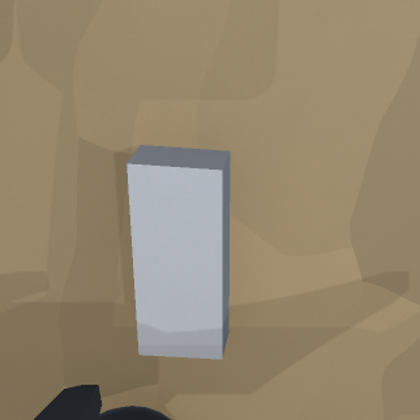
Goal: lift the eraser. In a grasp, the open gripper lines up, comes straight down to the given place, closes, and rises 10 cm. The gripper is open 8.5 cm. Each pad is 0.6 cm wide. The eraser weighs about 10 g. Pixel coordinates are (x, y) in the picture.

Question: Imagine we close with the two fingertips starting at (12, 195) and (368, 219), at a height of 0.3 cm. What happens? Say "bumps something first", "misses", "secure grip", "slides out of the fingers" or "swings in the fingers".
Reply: secure grip
